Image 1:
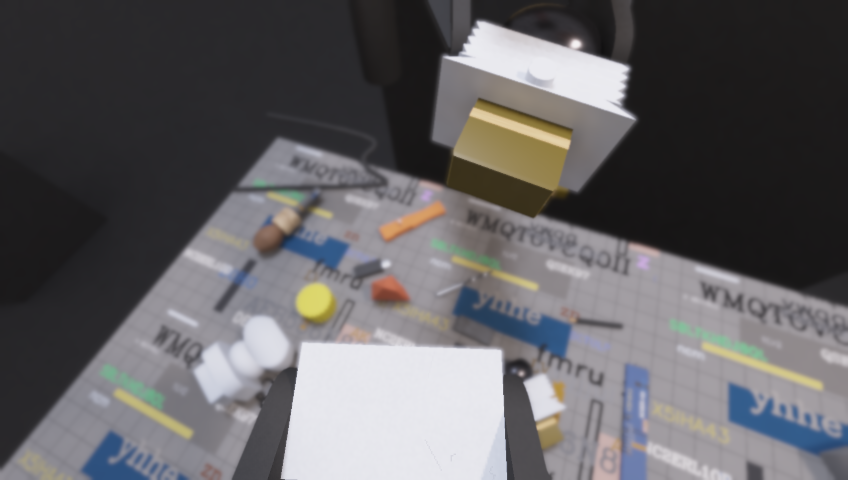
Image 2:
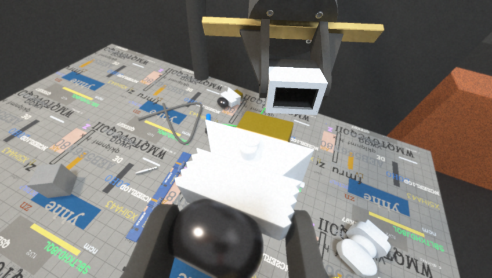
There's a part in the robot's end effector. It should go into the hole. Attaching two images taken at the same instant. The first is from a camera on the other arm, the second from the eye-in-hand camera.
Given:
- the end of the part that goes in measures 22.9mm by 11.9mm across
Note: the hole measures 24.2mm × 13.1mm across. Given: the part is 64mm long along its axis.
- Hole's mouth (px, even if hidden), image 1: [404, 350]
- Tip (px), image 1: [495, 188]
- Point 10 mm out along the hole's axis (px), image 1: [407, 301]
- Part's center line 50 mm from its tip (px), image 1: [544, 58]
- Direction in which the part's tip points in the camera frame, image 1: [-0.38, 0.82, -0.44]
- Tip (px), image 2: [269, 125]
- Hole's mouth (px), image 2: [294, 98]
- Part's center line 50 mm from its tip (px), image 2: [222, 225]
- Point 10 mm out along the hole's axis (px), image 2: [297, 108]
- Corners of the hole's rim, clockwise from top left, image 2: [277, 88], [316, 90], [311, 108], [274, 106]
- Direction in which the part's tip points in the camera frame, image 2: [0.38, -0.70, 0.60]
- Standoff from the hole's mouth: 35 mm
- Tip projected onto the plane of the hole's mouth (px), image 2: [266, 88]
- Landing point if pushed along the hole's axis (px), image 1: [503, 352]

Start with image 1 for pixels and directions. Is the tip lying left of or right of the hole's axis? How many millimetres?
Right, 19 mm

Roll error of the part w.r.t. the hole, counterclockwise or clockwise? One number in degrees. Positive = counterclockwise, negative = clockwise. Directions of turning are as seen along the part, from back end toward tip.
2

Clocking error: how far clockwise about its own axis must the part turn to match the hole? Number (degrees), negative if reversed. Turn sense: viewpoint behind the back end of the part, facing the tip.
2

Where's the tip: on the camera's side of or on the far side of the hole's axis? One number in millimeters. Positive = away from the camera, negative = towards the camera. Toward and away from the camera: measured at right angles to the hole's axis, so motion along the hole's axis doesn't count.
-5

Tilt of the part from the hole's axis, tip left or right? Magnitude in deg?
Left, 19°

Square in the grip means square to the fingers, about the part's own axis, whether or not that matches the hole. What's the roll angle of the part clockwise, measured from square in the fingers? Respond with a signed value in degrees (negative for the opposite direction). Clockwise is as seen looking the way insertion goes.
-3

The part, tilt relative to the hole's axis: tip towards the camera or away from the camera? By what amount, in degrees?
Towards, 8°

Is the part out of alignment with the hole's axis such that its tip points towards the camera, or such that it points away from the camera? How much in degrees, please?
Towards, 8°

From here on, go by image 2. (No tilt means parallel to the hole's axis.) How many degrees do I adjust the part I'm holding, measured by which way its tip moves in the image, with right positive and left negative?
-21°

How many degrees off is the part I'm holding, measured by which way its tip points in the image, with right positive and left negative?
21°
